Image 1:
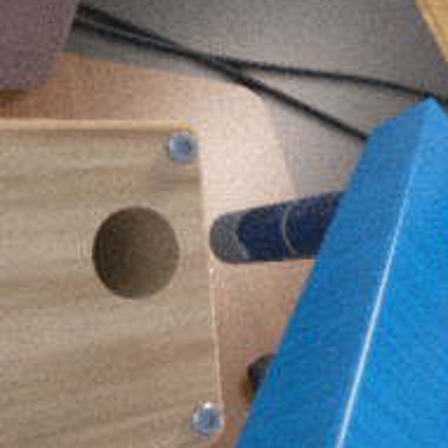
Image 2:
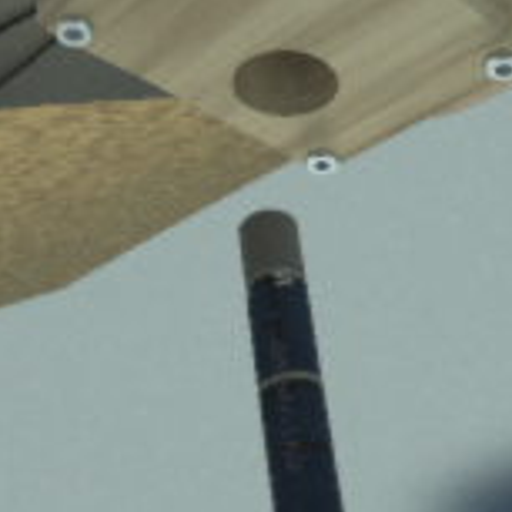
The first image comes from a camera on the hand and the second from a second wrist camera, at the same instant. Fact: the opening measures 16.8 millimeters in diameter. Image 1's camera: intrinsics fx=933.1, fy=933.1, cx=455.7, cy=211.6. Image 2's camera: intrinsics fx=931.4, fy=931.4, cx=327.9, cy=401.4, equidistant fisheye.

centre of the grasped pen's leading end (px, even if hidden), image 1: (231, 238)
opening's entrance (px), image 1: (137, 252)
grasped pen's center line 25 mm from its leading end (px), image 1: (302, 229)
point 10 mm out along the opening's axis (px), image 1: (166, 251)
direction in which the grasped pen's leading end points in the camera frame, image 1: [-0.60, 0.08, 0.79]
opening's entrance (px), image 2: (285, 84)
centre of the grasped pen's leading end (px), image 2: (267, 222)
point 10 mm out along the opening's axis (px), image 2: (283, 136)
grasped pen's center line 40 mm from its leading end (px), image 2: (303, 475)
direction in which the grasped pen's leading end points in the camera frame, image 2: [-0.15, -0.90, 0.42]
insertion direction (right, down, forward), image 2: [0.00, -0.94, 0.33]
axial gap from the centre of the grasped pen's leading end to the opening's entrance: 23 mm
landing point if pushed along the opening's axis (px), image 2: (271, 100)
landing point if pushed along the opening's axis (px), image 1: (159, 243)
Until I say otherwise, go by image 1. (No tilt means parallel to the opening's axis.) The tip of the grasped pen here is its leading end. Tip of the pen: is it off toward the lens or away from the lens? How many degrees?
Away from the lens, 10°
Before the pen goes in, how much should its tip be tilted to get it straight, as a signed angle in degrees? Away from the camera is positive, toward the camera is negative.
-10°
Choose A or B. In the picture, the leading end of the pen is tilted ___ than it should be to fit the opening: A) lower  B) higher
A
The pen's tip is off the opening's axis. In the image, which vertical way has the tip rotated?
Down
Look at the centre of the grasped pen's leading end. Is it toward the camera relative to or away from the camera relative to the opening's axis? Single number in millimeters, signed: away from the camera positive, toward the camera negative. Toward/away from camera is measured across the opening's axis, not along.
5
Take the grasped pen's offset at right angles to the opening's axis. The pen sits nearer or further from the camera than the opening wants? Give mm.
Further, 5 mm.
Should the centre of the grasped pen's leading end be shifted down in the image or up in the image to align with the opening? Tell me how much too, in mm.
down, 1 mm
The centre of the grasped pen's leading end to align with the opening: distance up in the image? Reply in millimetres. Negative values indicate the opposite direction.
-1
